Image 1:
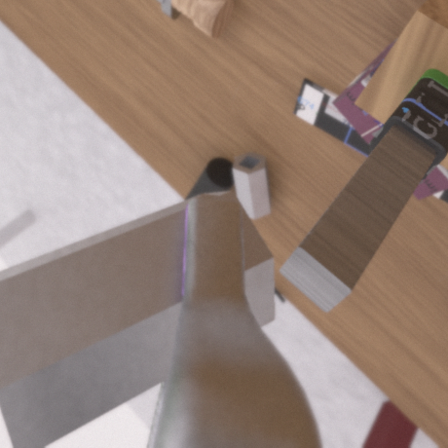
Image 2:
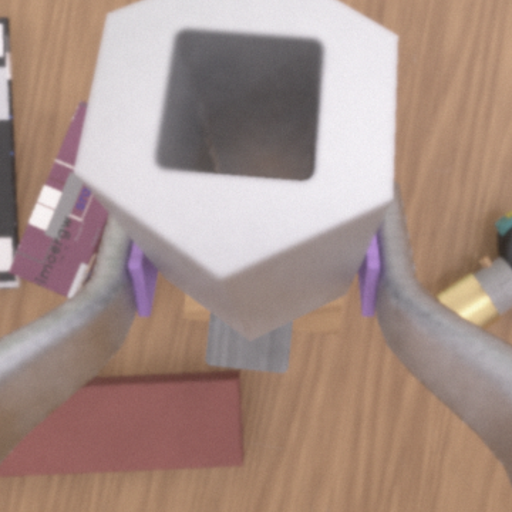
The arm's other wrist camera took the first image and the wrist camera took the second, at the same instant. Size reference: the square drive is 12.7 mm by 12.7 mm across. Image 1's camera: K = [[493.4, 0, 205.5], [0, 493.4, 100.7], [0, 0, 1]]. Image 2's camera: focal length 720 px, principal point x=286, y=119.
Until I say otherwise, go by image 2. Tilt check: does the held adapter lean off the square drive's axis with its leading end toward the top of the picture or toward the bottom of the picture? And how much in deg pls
21° down
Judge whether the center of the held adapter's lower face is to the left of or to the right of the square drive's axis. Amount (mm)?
2 mm right
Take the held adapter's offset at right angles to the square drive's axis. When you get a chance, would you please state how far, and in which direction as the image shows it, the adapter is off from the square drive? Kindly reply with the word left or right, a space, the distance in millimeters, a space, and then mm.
right 2 mm
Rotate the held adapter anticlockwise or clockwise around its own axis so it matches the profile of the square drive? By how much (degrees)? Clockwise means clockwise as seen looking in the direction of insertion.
1° clockwise
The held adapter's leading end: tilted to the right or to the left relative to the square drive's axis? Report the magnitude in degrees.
1° left
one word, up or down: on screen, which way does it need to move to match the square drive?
down
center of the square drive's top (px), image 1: x=313, y=280
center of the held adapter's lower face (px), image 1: x=237, y=251
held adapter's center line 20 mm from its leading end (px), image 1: x=147, y=292
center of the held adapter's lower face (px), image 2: x=260, y=235
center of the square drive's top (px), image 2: x=250, y=327
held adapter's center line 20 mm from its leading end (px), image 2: x=255, y=195
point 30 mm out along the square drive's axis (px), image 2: x=233, y=399
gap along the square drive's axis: 7 mm
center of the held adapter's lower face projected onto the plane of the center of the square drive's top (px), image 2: x=263, y=229
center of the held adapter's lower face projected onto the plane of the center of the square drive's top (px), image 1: x=256, y=230
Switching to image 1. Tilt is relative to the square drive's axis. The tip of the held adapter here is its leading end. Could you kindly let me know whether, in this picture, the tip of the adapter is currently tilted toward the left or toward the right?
The tip is tilted toward the right.
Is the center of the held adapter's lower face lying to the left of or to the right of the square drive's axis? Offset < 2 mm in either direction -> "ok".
left
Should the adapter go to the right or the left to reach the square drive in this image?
The right
